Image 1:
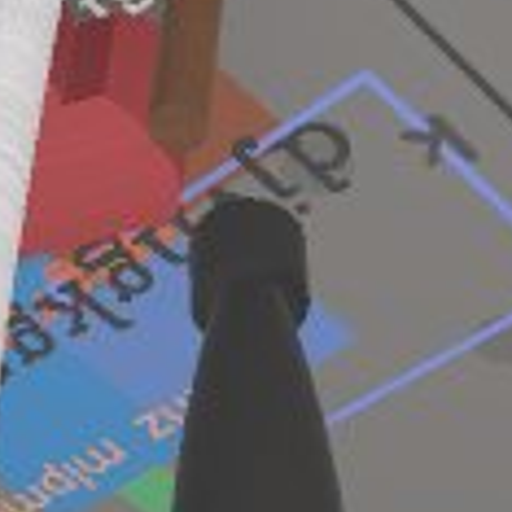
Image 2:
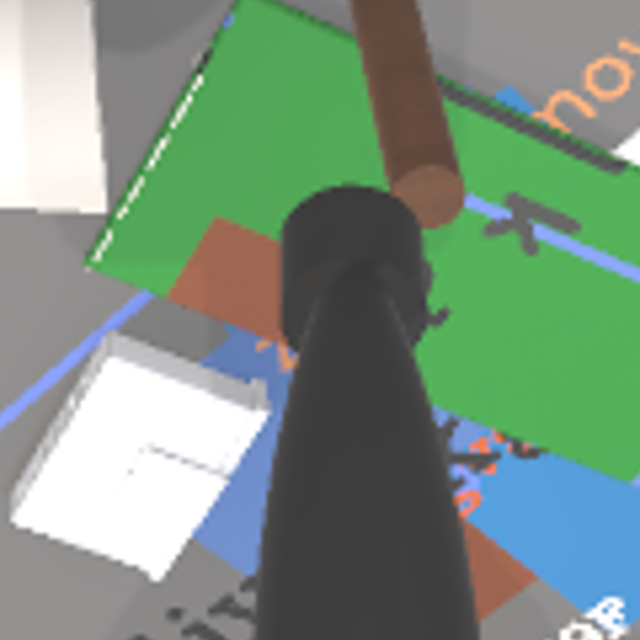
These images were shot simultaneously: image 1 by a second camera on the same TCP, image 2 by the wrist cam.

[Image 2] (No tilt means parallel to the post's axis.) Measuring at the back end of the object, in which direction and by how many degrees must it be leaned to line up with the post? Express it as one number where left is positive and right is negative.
-5°
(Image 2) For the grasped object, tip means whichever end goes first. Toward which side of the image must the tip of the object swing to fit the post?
Left
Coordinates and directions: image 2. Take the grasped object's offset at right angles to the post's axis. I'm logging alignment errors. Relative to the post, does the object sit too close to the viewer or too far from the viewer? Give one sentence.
It sits too close to the viewer.
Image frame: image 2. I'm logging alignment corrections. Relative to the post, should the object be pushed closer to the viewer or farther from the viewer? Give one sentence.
It should be pushed farther from the viewer.
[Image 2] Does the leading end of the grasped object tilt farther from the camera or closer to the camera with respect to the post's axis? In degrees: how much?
3° closer
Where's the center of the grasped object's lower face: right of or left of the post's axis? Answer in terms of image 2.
left
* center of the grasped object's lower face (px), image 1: [247, 242]
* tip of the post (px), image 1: [177, 128]
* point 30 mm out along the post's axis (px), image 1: [147, 364]
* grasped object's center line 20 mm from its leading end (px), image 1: [252, 394]
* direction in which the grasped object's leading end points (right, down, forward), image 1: [-0.01, -0.71, 0.70]
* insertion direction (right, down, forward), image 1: [0.07, -0.76, 0.65]
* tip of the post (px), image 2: [428, 198]
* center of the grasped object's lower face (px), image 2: [351, 241]
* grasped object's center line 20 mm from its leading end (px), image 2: [358, 427]
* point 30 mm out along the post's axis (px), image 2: [485, 440]
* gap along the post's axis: 10.7 mm
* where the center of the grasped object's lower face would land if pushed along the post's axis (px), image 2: [336, 161]
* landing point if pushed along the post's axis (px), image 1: [254, 163]
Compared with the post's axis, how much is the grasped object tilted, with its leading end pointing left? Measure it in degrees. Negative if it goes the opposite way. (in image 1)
4
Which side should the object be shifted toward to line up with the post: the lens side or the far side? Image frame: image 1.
the lens side
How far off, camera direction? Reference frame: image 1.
3.1 mm too far from the camera.
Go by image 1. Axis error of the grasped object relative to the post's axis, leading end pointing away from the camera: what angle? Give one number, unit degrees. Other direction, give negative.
5
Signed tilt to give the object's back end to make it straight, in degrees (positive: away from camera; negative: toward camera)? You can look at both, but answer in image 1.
+5°
